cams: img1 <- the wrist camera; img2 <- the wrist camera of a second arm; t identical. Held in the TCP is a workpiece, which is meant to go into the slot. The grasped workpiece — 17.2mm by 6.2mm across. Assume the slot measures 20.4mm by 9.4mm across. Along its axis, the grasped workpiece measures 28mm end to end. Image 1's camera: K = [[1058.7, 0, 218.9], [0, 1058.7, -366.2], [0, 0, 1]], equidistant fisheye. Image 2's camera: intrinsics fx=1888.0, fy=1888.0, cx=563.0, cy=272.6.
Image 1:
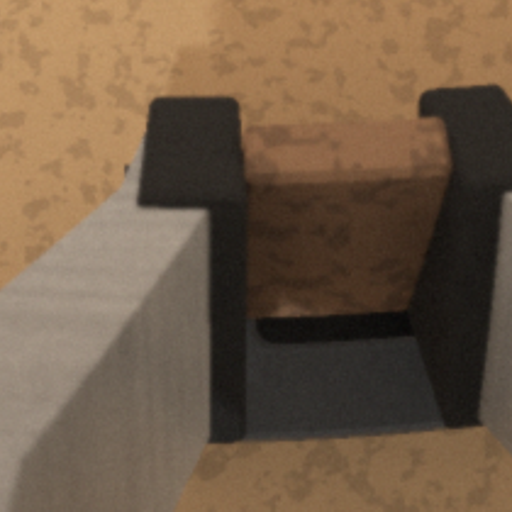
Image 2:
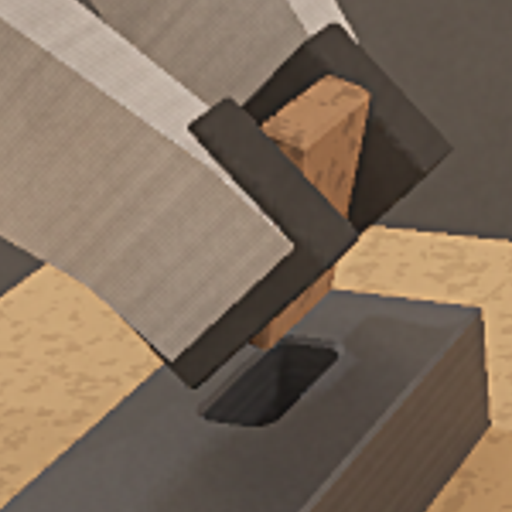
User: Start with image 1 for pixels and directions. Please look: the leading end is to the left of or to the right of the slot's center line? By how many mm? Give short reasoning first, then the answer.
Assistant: Leading end at (323, 292), slot at (349, 300)
Gap along the axis ≈ 7.1 mm
Pushed straight in, it lands at (317, 302)
Its miss has a component of 32.1 px left
Scale that way ≈ 9.18 px/mm
Offset = 32.1 / 9.18 = 3.5 mm
Final answer: left, 3.5 mm

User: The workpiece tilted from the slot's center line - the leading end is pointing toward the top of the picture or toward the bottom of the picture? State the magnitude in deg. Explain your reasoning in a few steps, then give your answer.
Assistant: Leading end at (323, 292)
20 mm back along its center line: (340, 195)
If it were straight, that would be at (343, 254)
The difference has a component of 61.5 px toward the top of the picture
At about 10.64 px/mm, that's 61.5 / 10.64 = 5.8 mm
Its rear end leans asin(5.8 / 20) = 17° that way, so its leading end points toward the bottom of the picture
Final answer: down, 17°
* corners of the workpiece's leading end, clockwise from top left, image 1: (245, 275), (396, 268), (401, 307), (246, 314)
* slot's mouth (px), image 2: (272, 379)
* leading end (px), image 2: (278, 312)
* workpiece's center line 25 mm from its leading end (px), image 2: (312, 129)
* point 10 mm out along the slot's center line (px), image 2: (262, 303)
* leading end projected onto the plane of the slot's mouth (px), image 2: (284, 365)
